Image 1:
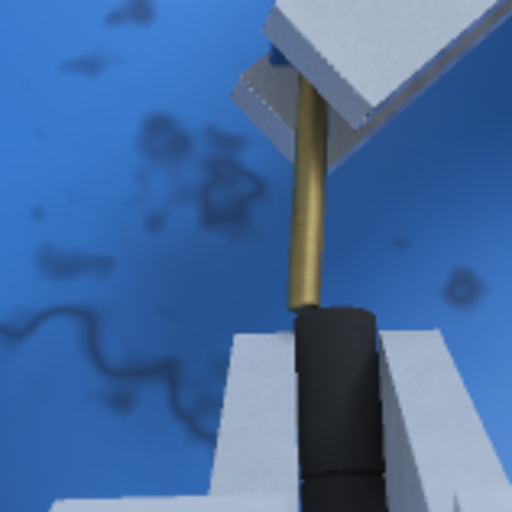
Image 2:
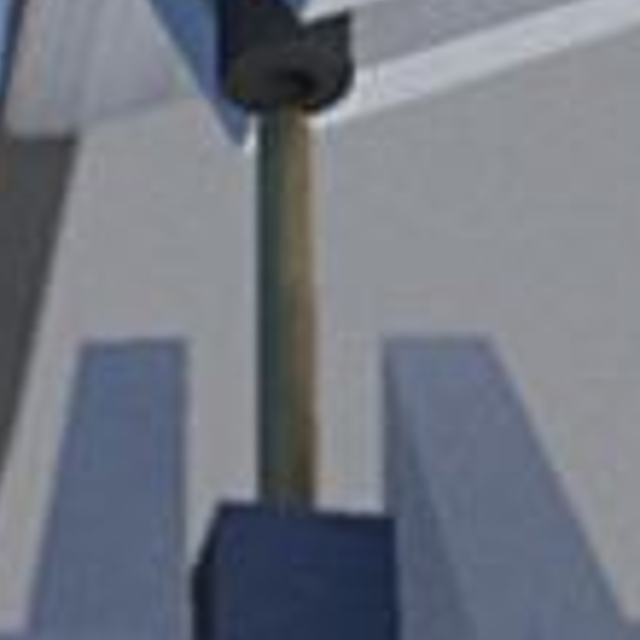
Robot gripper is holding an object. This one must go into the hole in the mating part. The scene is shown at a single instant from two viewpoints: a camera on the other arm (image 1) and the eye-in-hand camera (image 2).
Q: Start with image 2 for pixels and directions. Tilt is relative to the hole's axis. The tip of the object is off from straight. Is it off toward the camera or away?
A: away
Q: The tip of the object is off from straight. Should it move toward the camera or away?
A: toward
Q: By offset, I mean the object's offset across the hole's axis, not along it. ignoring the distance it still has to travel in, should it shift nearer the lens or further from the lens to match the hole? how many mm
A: nearer the lens, 4 mm
